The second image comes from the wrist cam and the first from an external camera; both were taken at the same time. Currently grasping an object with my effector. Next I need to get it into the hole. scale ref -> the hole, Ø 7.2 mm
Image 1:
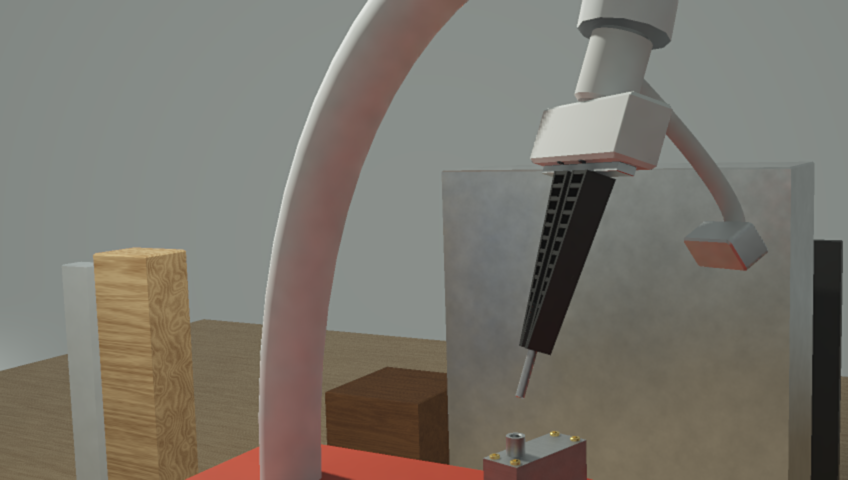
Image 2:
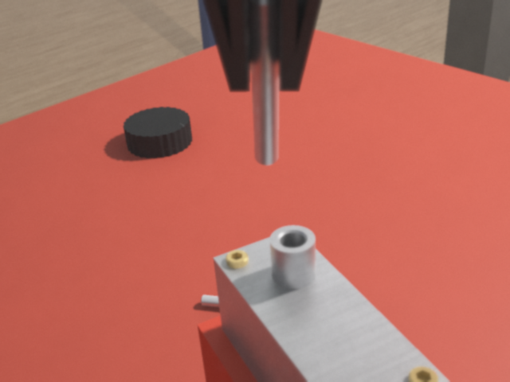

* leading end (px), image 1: (519, 397)
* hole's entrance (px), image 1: (515, 435)
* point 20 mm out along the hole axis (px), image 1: (514, 405)
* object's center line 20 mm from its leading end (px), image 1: (528, 367)
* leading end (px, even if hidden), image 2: (266, 158)
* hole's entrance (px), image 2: (292, 238)
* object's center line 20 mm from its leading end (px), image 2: (265, 101)
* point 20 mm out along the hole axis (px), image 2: (290, 177)
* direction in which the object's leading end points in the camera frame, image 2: [0.03, 0.62, 0.79]
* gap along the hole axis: 27.0 mm
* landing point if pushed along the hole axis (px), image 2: (271, 242)
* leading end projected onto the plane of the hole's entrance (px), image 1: (520, 437)
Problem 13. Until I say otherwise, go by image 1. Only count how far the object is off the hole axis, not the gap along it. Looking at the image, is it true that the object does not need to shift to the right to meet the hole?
Yes
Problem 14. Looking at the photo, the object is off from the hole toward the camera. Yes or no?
Yes
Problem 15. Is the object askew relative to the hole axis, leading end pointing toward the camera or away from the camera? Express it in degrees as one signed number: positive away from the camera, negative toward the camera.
-9
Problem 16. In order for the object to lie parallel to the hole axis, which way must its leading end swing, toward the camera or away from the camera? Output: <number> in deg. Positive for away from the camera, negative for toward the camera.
9
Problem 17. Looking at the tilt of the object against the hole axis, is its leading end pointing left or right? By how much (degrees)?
17 degrees left
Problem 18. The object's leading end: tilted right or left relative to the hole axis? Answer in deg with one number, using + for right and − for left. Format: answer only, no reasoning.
-17
